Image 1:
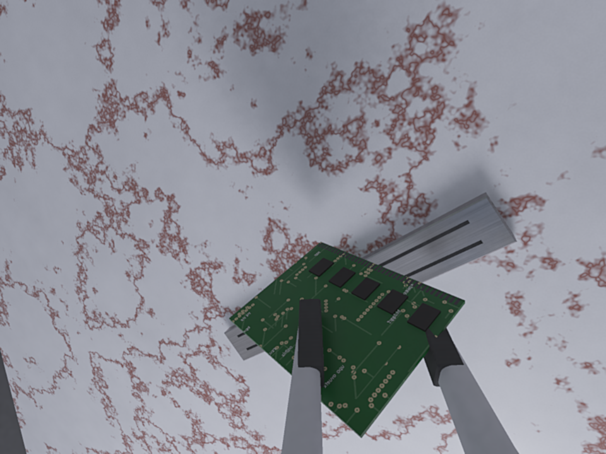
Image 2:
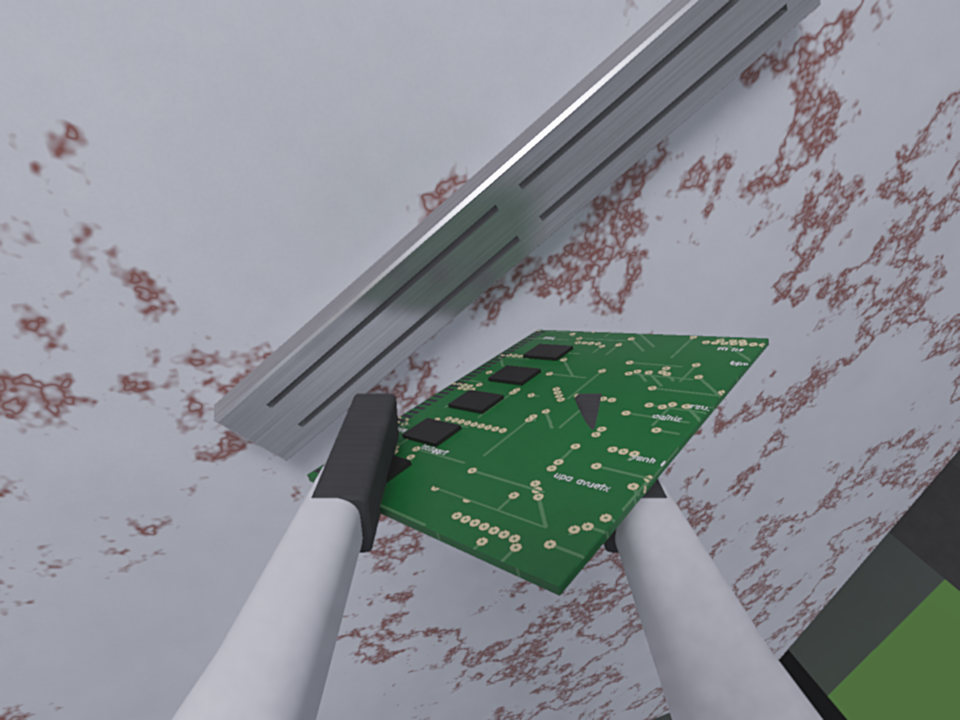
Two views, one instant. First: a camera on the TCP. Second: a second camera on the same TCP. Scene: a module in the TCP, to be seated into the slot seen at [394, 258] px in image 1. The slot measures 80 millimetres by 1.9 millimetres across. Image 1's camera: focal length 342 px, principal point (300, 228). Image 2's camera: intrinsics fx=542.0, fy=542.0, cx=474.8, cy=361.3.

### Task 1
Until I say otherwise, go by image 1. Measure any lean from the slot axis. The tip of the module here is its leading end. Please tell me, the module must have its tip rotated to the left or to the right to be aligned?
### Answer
To the left.

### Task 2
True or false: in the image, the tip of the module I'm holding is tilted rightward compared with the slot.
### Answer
True

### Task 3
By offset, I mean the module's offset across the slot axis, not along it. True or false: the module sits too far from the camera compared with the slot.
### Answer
False

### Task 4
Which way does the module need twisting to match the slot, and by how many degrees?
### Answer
Counterclockwise, 32°

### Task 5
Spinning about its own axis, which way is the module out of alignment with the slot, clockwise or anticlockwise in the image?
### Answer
It's out clockwise.

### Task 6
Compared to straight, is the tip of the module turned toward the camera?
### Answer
Yes

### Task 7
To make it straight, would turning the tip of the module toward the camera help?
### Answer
No

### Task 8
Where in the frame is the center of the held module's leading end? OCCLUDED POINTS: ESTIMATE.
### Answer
(380, 266)

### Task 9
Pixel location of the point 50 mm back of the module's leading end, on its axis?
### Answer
(304, 341)

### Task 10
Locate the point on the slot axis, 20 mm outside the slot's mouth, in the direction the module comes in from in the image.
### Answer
(388, 275)

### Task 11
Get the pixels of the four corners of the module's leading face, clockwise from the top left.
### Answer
(323, 242), (460, 298), (461, 300), (324, 244)

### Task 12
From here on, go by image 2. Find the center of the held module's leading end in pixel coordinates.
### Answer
(443, 391)

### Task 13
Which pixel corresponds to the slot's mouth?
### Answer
(406, 334)

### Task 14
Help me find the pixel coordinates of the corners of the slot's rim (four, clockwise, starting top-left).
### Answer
(301, 421), (512, 239), (516, 243), (306, 424)

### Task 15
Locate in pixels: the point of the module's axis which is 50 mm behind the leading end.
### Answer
(622, 421)

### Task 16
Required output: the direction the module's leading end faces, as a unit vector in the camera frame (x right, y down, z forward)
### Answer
[-0.71, -0.07, 0.70]

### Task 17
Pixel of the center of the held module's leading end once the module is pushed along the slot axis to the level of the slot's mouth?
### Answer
(419, 346)

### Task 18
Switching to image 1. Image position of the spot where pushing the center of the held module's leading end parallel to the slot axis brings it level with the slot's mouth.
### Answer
(388, 249)

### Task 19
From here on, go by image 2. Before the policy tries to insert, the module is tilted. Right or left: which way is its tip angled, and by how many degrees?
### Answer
Left, 32 degrees
